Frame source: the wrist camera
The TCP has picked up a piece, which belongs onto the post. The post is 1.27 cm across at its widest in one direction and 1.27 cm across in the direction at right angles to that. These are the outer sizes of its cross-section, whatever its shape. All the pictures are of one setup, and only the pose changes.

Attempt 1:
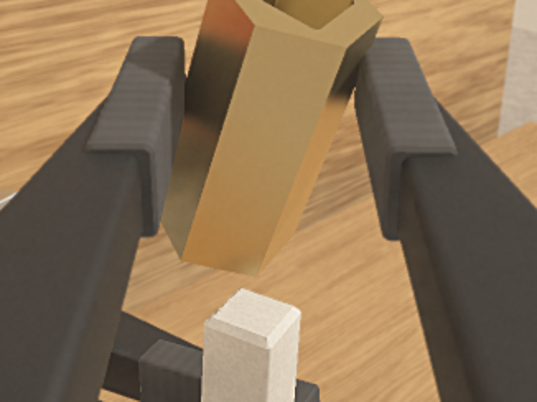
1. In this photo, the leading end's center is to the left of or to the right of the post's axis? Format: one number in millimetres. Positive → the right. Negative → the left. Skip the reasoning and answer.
-6
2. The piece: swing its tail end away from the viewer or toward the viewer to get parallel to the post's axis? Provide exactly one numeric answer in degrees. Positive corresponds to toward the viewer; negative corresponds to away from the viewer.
-18
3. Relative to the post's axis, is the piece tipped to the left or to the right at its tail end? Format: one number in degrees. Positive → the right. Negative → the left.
12
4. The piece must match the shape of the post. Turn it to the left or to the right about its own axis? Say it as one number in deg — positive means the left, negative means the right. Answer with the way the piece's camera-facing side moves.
-2
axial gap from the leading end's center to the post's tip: 12 mm

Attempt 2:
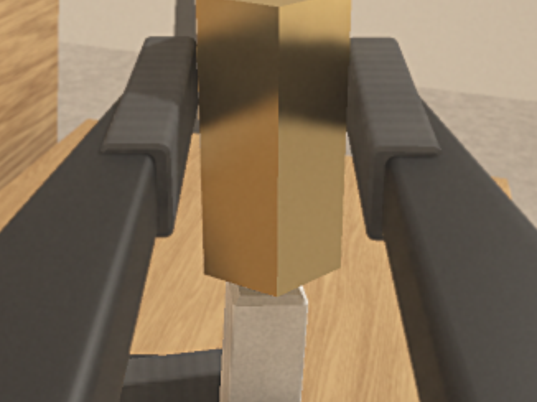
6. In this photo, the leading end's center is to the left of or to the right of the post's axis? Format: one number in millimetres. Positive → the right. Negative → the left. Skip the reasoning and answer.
0
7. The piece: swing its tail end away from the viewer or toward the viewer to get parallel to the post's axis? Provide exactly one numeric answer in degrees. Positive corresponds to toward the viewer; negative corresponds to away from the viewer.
-9
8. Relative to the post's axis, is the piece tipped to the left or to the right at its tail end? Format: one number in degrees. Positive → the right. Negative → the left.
-3
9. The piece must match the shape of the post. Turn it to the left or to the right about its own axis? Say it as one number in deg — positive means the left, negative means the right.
-3
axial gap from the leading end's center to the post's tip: 6 mm

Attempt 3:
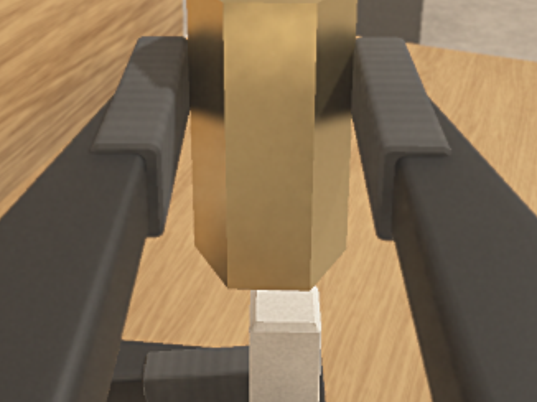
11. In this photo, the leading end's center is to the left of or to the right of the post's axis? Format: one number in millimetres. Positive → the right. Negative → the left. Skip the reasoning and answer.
-3
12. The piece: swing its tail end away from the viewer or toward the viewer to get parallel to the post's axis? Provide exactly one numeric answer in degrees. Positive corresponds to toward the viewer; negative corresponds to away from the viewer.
0
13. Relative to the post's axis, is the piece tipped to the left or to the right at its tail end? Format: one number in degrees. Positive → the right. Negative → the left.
0
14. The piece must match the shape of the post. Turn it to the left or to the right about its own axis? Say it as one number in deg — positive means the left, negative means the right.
29
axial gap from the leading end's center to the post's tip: 14 mm

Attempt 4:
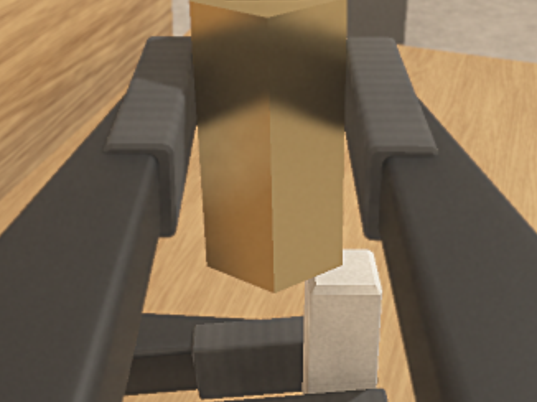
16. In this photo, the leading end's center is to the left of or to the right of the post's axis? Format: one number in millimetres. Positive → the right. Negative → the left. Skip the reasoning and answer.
-12
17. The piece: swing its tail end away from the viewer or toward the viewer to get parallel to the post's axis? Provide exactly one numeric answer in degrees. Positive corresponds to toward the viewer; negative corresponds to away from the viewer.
-5
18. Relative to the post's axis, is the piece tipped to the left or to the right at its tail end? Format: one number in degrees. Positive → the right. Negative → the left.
-1
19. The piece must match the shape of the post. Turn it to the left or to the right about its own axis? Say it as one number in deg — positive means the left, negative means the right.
-1
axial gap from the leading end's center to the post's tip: 7 mm

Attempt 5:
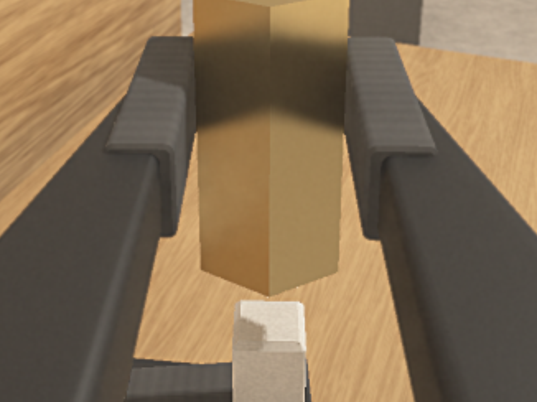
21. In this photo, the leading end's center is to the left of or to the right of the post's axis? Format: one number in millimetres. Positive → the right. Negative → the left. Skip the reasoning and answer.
0
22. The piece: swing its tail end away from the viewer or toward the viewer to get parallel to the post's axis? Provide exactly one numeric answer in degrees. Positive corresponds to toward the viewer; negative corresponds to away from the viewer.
0
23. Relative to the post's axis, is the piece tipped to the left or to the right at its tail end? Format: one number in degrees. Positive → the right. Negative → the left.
0
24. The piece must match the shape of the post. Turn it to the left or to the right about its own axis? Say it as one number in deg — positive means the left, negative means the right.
0
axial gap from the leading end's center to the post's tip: 15 mm

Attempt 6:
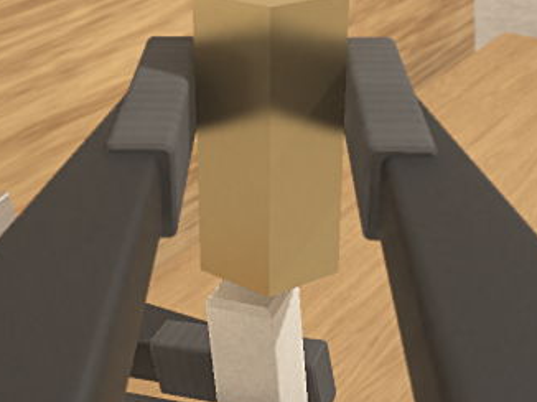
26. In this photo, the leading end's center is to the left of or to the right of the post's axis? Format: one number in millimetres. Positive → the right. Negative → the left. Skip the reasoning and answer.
4
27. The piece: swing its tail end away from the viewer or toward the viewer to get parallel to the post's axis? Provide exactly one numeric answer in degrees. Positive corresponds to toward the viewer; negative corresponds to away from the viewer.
-2
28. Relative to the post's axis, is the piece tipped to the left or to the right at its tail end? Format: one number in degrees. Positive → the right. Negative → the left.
5
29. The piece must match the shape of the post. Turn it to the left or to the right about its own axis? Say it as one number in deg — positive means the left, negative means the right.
22
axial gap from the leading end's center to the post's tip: 7 mm

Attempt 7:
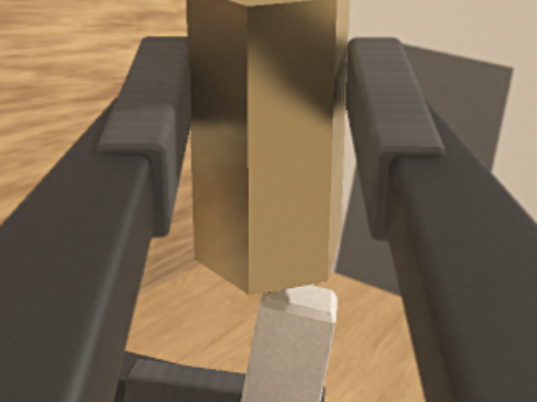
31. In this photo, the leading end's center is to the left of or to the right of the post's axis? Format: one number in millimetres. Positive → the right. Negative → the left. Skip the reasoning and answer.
-7
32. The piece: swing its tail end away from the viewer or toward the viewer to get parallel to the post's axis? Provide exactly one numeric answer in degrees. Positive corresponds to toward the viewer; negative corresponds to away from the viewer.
-19
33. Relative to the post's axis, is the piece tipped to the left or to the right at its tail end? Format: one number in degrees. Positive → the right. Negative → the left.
-8
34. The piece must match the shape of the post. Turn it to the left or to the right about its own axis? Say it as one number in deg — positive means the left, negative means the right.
-6
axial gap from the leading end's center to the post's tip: 6 mm
